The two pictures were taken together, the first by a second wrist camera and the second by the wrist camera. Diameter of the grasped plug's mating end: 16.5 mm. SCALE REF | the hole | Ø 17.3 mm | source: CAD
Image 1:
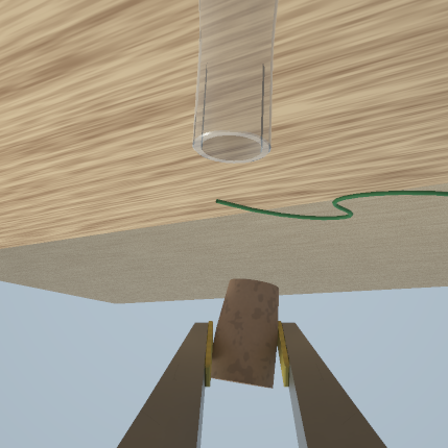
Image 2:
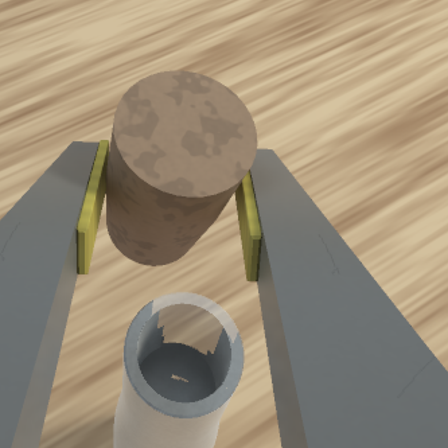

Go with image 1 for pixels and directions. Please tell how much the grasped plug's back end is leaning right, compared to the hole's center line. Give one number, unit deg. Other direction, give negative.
-6.8
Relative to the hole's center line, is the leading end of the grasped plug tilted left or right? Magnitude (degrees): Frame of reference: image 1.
right, 6.8°
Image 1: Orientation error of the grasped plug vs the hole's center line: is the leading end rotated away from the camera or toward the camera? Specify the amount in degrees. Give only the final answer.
away, 0.7°
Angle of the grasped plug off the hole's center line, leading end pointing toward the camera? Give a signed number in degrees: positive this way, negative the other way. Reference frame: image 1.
-0.7
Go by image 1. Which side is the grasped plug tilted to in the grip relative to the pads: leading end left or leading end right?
right
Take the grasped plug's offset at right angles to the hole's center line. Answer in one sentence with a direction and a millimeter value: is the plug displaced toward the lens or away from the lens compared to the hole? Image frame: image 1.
It is displaced 7.6 mm away from the lens.
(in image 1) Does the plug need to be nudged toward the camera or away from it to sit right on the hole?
Toward it
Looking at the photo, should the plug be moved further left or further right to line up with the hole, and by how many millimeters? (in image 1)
Further left, 7.7 mm
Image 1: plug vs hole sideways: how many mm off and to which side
7.7 mm, right
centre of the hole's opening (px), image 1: [231, 148]
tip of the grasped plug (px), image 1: [254, 284]
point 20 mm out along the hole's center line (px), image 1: [228, 216]
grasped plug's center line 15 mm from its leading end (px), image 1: [245, 340]
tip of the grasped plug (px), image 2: [152, 221]
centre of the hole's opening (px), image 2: [184, 351]
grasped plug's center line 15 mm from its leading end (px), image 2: [170, 173]
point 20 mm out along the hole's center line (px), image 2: [193, 314]
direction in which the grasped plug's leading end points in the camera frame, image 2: [-0.17, 0.61, 0.78]
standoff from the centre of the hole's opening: 37.0 mm
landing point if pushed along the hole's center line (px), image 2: [144, 307]
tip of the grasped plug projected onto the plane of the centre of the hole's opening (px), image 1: [257, 160]
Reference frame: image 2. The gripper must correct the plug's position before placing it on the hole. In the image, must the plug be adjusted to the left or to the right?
To the right
